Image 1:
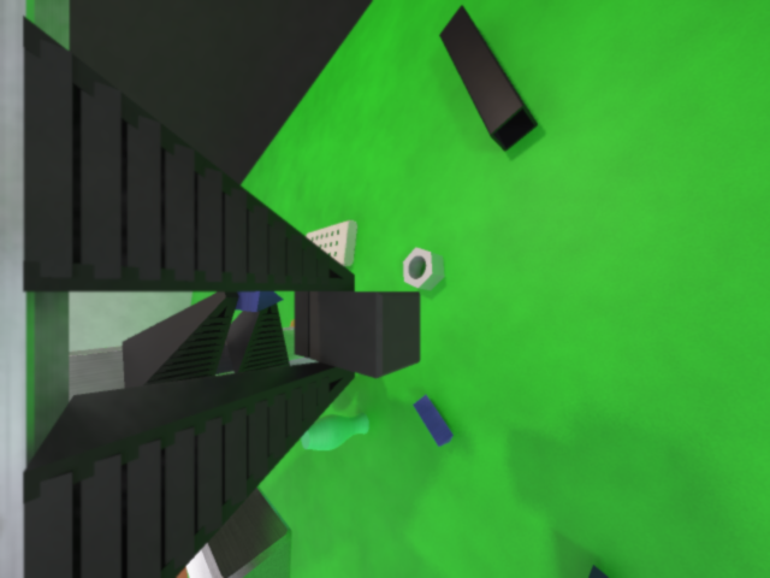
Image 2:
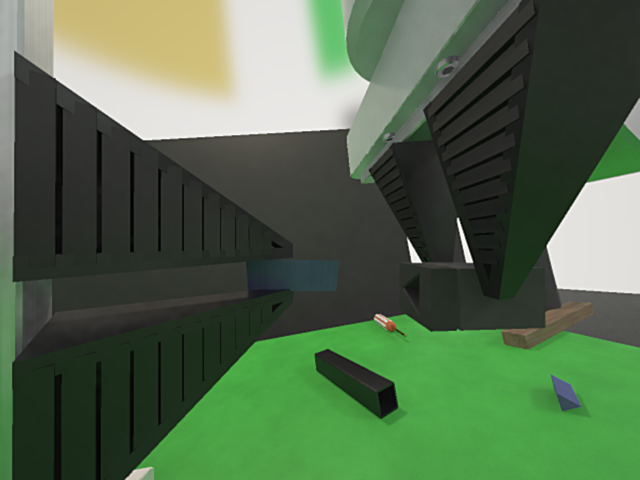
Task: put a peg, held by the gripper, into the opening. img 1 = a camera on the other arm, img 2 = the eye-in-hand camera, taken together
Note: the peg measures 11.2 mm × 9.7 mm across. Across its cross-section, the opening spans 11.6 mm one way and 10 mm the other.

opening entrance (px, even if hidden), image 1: (317, 320)
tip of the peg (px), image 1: (267, 297)
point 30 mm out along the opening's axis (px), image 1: (273, 314)
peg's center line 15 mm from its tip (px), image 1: (249, 297)
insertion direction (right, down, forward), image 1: [0.76, 0.00, -0.65]
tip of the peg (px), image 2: (336, 271)
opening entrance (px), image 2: (412, 292)
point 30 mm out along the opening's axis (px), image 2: (316, 293)
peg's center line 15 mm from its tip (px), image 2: (290, 270)
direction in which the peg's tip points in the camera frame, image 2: [1.00, 0.03, 0.09]
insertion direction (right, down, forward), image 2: [1.00, 0.01, 0.09]
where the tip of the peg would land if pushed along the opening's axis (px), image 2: (402, 271)
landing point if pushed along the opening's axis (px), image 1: (302, 298)
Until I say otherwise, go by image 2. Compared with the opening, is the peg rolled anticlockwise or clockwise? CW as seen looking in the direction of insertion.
clockwise
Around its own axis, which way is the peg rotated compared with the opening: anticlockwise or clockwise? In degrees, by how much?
22° clockwise
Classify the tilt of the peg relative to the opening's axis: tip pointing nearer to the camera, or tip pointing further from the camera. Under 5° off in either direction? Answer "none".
none
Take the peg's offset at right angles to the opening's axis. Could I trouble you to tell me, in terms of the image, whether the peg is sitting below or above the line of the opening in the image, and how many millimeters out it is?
Above, 6.8 mm
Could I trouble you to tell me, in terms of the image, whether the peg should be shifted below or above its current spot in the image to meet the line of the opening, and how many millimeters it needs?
Below, 6.8 mm
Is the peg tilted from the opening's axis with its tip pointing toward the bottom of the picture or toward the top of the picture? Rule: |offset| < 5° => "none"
none
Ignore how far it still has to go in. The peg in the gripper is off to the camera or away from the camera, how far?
Away from the camera, 6.1 mm.
